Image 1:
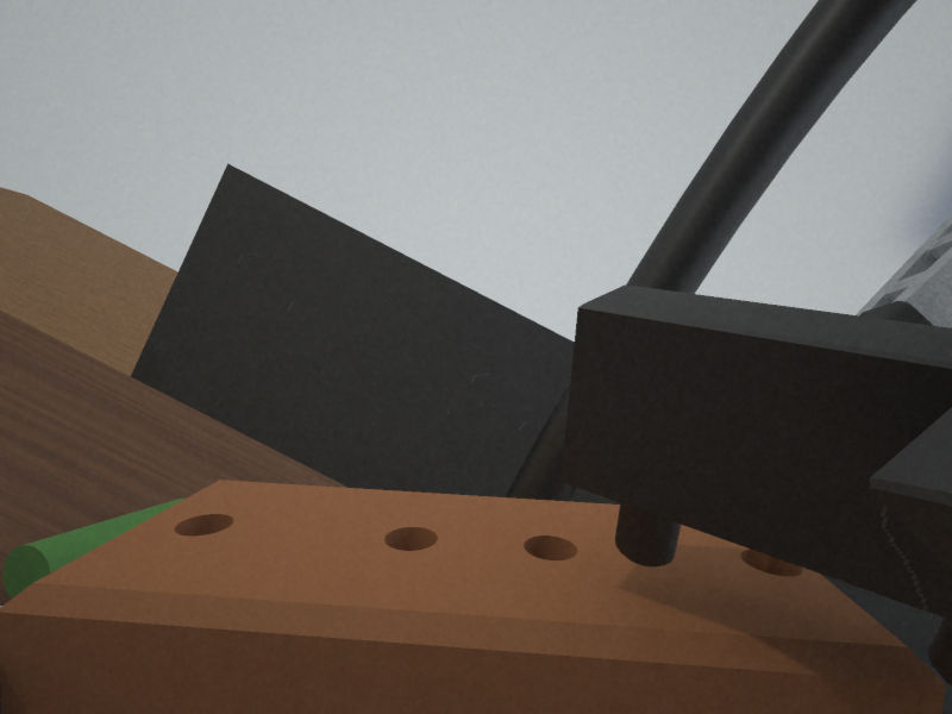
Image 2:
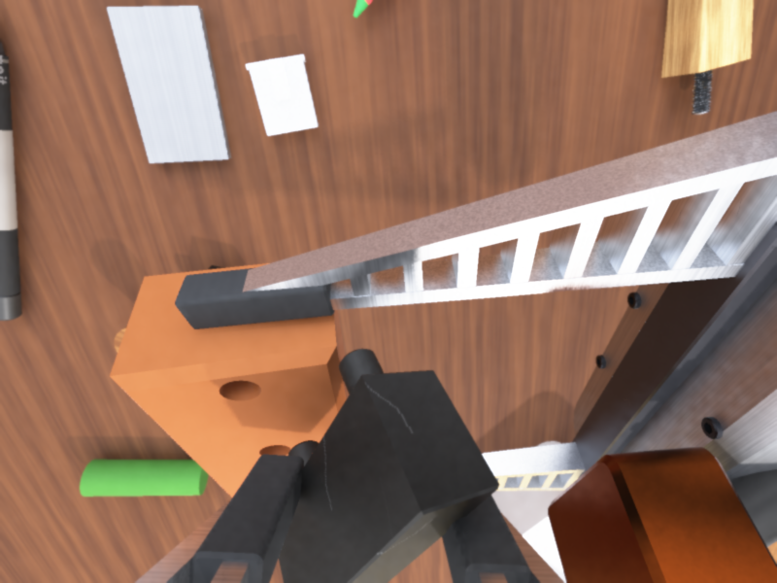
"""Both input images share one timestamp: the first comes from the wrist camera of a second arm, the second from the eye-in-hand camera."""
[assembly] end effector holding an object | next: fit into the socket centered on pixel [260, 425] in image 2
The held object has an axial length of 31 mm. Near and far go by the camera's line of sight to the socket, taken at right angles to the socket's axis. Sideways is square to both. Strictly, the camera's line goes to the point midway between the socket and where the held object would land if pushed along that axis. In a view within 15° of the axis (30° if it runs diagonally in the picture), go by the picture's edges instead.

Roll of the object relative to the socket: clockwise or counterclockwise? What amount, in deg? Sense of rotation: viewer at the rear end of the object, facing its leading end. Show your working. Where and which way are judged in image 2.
Across its leading end, its midline runs from (311, 409) to (341, 405)
Matched to the socket, that would run from (310, 413) to (342, 401)
So it's rolled about 29° clockwise
Answer: 29 deg clockwise
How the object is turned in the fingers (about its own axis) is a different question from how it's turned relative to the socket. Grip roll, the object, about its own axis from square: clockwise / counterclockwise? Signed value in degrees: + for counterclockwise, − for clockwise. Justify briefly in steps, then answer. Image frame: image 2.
Across its leading end, its midline runs from (311, 409) to (341, 405)
Square in the fingers, that would run from (310, 413) to (343, 402)
So it's rolled about 23° clockwise
Answer: -23
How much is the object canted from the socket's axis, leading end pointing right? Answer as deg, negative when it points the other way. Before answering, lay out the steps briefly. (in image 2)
Leading end at (327, 407)
30 mm back along its center line: (381, 561)
If it were straight, that would be at (336, 577)
The difference has a component of 44.5 px right
At about 6.14 px/mm, that's 44.5 / 6.14 = 7.2 mm
Its rear end leans asin(7.2 / 30) = 14° that way, so its leading end points left
Answer: -14
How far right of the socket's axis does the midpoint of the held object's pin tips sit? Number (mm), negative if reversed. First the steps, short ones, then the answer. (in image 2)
Leading end at (327, 407), socket at (260, 425)
Gap along the axis ≈ 2.8 mm
Pushed straight in, it lands at (326, 395)
Its miss has a component of 66.3 px right
Scale that way ≈ 4.68 px/mm
Offset = 66.3 / 4.68 = 14.2 mm
Answer: 14.2
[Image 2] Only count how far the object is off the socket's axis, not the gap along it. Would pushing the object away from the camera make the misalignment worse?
No
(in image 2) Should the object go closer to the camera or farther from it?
Farther
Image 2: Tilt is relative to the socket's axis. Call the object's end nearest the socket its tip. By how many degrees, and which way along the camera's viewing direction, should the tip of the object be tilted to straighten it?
3° toward the camera
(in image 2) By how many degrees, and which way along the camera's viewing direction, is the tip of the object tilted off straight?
3° away from the camera
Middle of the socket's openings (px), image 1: (659, 554)
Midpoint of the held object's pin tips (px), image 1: (786, 605)
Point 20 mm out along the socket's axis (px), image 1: (670, 418)
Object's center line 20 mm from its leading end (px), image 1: (835, 445)
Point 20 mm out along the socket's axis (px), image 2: (254, 522)
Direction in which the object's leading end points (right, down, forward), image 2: [-0.41, -0.68, 0.61]
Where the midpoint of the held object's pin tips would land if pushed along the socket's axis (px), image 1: (783, 629)
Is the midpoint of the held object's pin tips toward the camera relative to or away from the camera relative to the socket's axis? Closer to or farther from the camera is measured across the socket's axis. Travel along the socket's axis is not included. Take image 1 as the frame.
Toward
